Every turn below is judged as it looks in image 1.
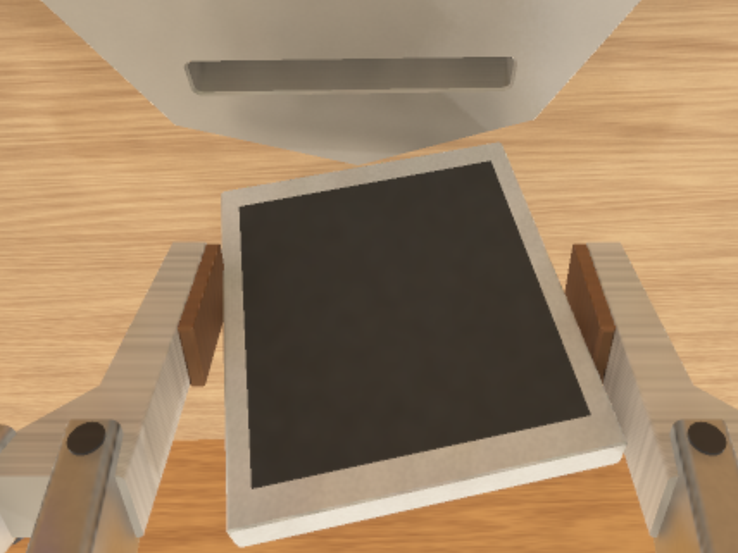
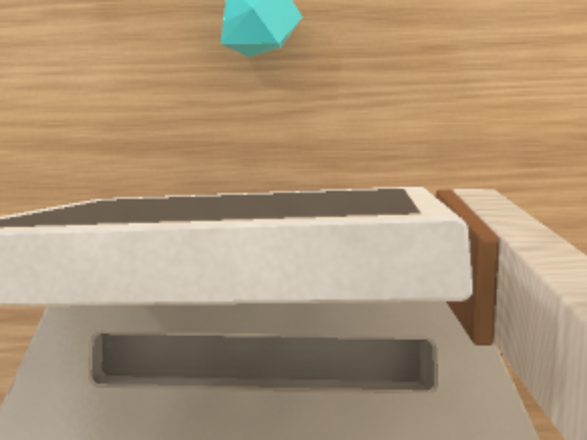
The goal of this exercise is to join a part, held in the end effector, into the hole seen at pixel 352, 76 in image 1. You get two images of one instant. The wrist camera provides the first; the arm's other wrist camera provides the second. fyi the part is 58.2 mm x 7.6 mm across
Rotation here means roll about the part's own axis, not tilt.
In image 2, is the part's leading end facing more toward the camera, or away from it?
away

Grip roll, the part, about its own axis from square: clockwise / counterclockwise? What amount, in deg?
3.5 deg counterclockwise
